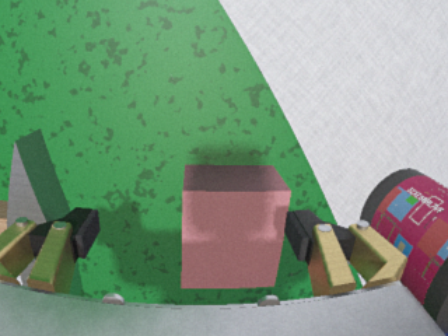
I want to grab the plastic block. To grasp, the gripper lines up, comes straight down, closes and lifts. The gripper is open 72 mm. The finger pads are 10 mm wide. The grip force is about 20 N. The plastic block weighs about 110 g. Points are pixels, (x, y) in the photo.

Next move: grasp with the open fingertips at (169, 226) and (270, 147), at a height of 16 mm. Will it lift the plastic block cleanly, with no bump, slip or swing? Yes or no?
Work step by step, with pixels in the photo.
Way in: clear.
The fingers overlap it by 22 mm from their tips.
They meet a corner or a slope.
That's too steep for friction to hold.
Answer: No
